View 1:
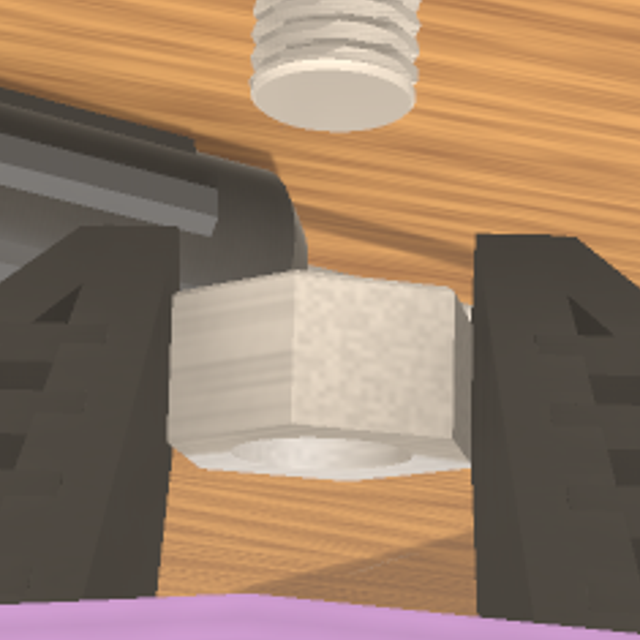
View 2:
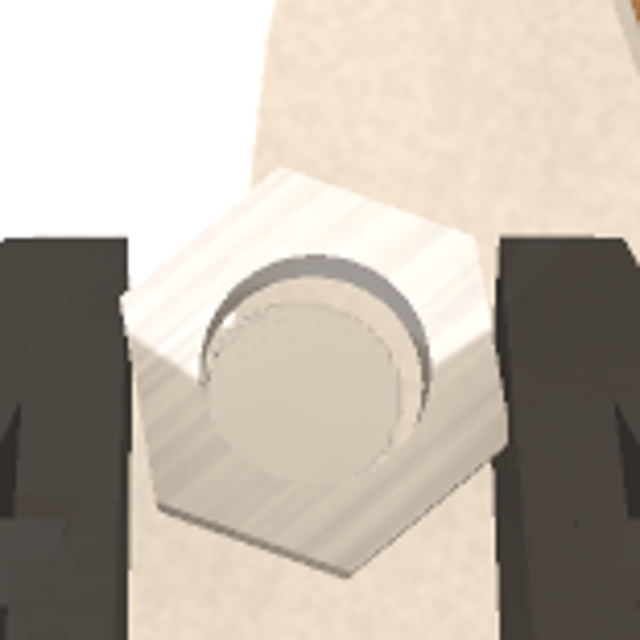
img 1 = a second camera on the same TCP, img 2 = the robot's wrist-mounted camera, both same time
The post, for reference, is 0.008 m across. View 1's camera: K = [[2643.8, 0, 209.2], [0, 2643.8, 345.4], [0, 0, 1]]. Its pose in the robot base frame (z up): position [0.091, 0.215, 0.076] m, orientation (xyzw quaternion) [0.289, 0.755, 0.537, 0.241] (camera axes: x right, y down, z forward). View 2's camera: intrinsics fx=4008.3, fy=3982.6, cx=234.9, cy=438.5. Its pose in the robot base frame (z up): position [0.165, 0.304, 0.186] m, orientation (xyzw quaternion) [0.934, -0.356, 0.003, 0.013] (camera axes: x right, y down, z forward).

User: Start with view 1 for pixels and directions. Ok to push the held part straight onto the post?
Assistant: Not yet. Tilt the held part's tail end 5.7 deg closer to the camera, pivoting on its leading end. Move the held part 0.6 mm closer to the camera. Then guide it straight on.
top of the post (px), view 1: (332, 101)
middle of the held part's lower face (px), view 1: (325, 307)
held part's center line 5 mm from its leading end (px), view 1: (322, 414)
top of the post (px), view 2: (304, 399)
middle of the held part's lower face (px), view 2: (312, 385)
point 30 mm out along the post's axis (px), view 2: (333, 411)
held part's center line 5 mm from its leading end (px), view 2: (314, 373)
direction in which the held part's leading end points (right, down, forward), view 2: [0.00, 0.08, 1.00]
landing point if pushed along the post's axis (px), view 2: (303, 383)
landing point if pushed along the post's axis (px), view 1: (333, 106)
